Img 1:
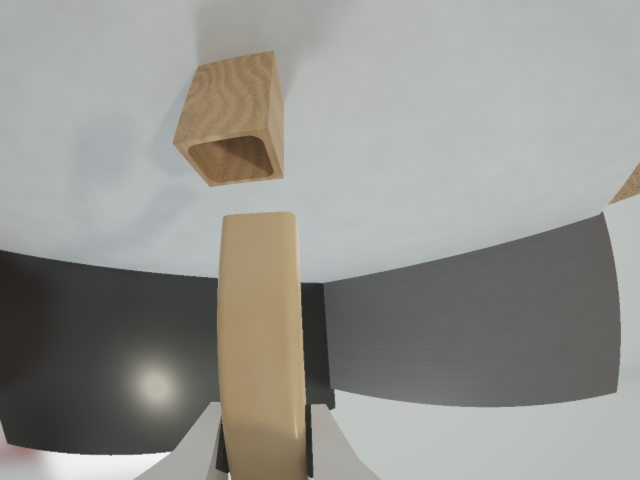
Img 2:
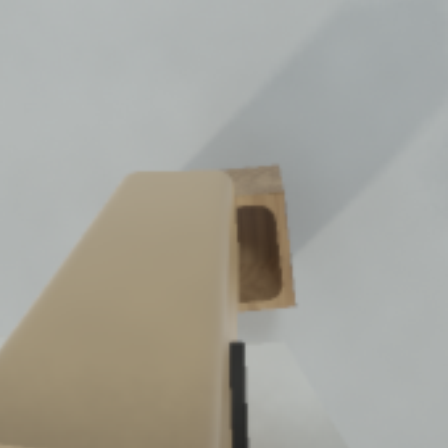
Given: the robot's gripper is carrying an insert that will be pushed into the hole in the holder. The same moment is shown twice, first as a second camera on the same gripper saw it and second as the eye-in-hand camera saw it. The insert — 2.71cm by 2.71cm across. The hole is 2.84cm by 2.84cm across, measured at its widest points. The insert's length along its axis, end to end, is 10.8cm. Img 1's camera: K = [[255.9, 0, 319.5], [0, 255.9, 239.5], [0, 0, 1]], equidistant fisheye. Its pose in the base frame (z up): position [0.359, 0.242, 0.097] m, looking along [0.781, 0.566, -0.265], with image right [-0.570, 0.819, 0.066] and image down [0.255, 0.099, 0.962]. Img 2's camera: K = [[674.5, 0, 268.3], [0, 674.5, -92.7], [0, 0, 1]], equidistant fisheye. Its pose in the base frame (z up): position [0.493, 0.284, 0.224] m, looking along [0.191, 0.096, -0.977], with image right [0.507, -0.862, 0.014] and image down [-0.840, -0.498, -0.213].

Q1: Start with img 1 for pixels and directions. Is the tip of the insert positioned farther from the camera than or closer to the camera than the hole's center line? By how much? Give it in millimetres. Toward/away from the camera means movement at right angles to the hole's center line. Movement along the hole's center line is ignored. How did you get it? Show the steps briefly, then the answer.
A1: Img 1: tip at (263, 227), hole at (232, 162)
Img 2: tip at (179, 224), hole at (227, 256)
Let g be the gap along the axis, d the offset away from img 1's camera, and s the offset to the right in img 1
s ≈ 13.0 mm
In img 1 it looks 24.3 mm out along the axis: 0.84 g + 0.54 d - 0.04 s = 24.3
In img 2 it looks -5.9 mm out along the axis: 0.3 g - 0.95 d - 0.05 s = -5.9
Solving: g = 21.6 mm, d = 12.4 mm
Final answer: farther, 12.4 mm
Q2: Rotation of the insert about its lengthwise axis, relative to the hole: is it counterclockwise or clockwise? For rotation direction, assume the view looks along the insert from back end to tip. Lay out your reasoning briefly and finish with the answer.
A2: Across its tip, its midline runs from (230, 229) to (297, 226)
Matched to the hole, that would run from (230, 230) to (297, 225)
So it's rolled about 2° clockwise
Final answer: clockwise
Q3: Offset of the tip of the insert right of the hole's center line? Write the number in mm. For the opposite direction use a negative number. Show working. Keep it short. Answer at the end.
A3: Tip at (263, 227), hole at (232, 162)
Gap along the axis ≈ 21.7 mm
Pushed straight in, it lands at (263, 179)
Its miss has a component of 32.2 px right
Scale that way ≈ 2.48 px/mm
Offset = 32.2 / 2.48 = 13.0 mm
Final answer: 13.0
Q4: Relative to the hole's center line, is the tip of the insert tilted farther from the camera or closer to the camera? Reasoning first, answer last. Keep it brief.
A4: If it were straight, the insert would be seen about 71° from end-on
It's seen about 68° from end-on
Its back end leans 71 - 68 = 3° closer to the camera, so its tip points farther from the camera
Final answer: farther
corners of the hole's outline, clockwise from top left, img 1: (182, 147), (260, 133), (275, 176), (212, 183)
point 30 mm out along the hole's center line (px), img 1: (227, 239)
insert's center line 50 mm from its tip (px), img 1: (264, 360)
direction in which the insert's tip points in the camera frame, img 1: [-0.05, -0.94, 0.33]
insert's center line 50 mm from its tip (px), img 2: (152, 314)
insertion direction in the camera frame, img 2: [-0.01, 0.21, 0.98]
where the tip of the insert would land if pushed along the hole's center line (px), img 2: (188, 205)
